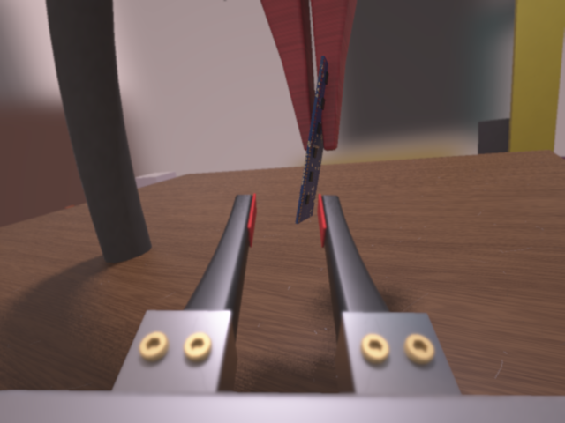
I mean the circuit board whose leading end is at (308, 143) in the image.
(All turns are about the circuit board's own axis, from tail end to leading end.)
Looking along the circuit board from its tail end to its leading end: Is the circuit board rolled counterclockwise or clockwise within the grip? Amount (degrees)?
Counterclockwise, 14 degrees
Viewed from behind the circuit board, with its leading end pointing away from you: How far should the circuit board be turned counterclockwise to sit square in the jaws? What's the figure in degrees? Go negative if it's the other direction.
-14
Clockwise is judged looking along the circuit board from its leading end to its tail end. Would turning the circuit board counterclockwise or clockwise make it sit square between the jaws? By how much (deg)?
Counterclockwise, 14 degrees
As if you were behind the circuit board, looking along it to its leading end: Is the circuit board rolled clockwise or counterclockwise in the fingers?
Counterclockwise
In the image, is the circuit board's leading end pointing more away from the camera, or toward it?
Toward
